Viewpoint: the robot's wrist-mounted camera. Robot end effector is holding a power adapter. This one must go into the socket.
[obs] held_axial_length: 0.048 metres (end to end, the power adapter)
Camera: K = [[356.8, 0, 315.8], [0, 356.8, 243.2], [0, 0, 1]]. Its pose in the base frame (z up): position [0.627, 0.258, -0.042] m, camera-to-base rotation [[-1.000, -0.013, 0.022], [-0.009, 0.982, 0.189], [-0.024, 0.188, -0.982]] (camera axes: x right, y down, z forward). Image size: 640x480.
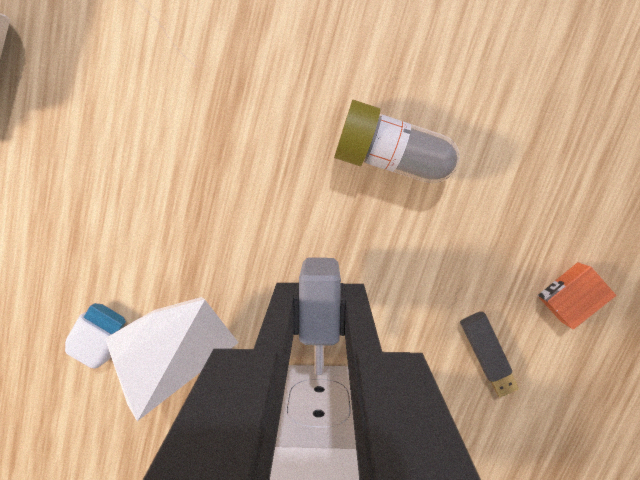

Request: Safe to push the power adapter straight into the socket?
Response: Yes. It's lined up and straight, so slide it straight in.

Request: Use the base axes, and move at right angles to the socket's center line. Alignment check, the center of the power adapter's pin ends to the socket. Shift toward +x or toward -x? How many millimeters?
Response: 0 mm

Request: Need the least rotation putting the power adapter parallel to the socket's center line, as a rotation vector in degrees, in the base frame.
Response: [0, 0, 0]

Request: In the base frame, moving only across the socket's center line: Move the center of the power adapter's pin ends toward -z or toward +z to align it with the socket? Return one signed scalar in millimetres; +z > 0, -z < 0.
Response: 0

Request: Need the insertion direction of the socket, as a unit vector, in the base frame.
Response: [0.00, 1.00, 0.00]
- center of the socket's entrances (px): (318, 400)
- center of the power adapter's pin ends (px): (319, 362)
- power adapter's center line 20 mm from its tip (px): (319, 323)
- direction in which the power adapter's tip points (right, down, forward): [-0.01, 0.98, 0.20]
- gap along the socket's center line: 20 mm
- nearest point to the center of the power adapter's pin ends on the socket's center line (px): (319, 362)
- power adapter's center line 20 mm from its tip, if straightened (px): (319, 322)
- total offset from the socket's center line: 0 mm
